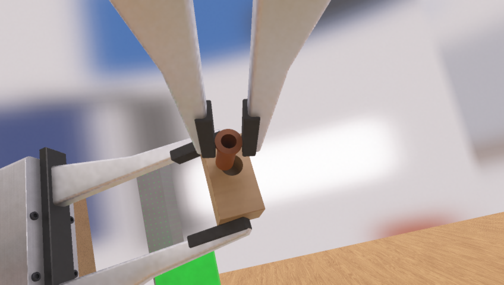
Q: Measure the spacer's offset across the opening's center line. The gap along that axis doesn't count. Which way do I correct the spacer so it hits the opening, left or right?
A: right
